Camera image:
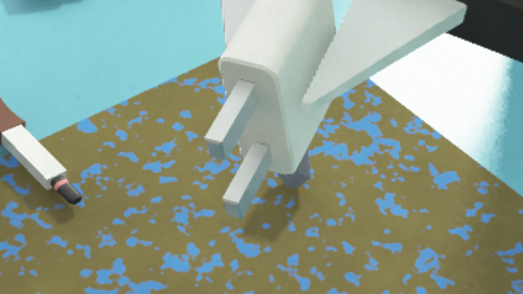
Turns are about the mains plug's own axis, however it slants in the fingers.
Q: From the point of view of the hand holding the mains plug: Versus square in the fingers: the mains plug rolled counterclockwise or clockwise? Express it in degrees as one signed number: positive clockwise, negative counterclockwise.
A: 12

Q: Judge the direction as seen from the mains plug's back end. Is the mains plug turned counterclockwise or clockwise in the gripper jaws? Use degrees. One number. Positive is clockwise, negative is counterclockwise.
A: 12
